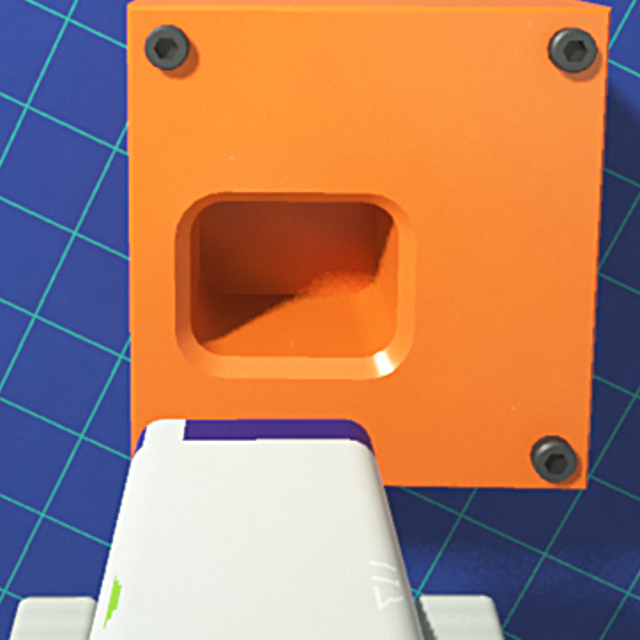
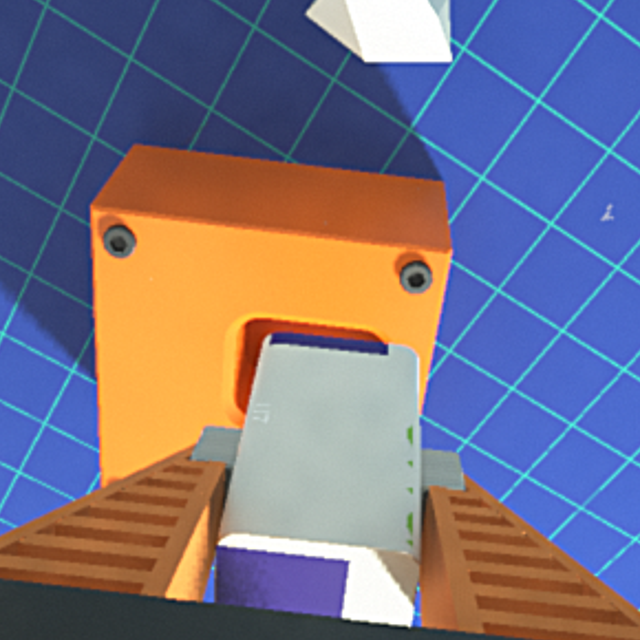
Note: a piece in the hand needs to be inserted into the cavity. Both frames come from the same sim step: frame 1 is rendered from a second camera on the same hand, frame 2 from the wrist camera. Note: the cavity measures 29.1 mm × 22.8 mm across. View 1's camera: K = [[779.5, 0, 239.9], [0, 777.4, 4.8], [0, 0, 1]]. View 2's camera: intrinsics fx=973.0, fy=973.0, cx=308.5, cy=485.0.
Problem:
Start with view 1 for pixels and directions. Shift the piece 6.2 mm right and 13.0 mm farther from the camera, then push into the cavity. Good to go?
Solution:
Not yet. That move goes the wrong way. Tilt the piece's tail end 3° farther from the camera, pivoting on its leading end. Move the piece 6.2 mm right and 13.0 mm closer to the camera. Then slide it straight in.
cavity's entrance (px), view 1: (294, 286)
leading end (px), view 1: (254, 504)
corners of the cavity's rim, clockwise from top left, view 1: (188, 205), (402, 207), (398, 366), (189, 363)
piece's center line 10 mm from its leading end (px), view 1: (255, 575)
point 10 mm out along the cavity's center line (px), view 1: (298, 323)
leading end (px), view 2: (337, 387)
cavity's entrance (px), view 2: (307, 380)
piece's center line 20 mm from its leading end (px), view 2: (328, 461)
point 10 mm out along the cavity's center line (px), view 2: (303, 407)
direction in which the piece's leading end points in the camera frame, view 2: [0.08, -0.63, 0.77]
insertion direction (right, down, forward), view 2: [0.07, -0.59, 0.81]
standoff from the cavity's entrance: 24.1 mm
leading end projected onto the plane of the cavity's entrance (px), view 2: (343, 322)
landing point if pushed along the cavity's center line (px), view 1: (254, 377)
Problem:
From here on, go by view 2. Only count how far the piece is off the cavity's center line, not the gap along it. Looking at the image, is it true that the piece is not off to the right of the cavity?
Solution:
No
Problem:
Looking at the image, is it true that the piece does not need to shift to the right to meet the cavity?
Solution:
Yes
